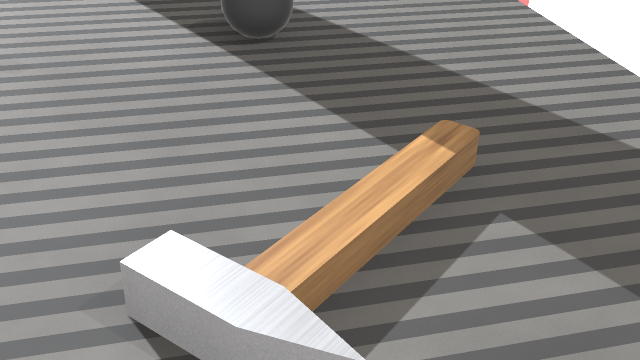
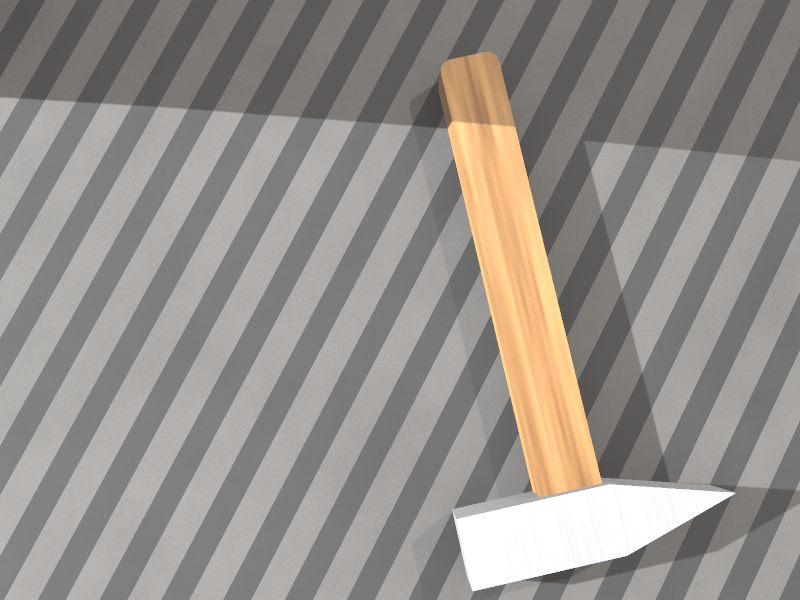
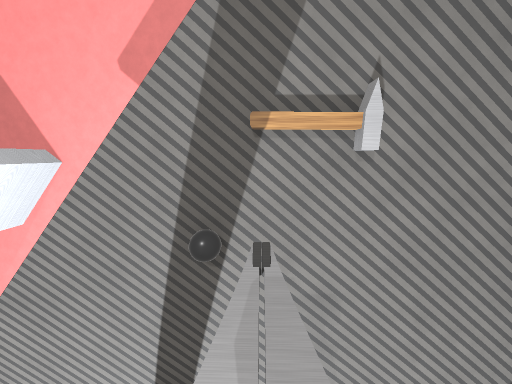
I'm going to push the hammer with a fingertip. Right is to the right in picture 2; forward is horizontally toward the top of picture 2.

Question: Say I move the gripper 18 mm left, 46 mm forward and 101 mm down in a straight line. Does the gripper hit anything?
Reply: No.
